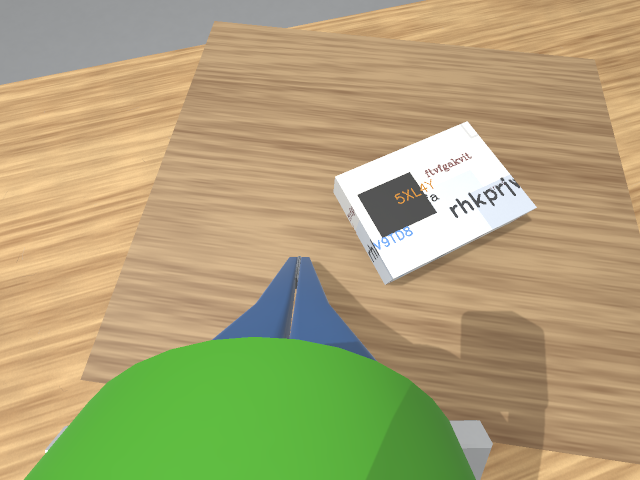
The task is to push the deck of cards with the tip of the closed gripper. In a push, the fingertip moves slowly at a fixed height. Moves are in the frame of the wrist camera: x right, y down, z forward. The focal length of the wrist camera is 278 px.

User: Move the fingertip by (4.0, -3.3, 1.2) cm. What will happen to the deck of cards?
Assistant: It slides, and turns clockwise by about 5° (seen from above).
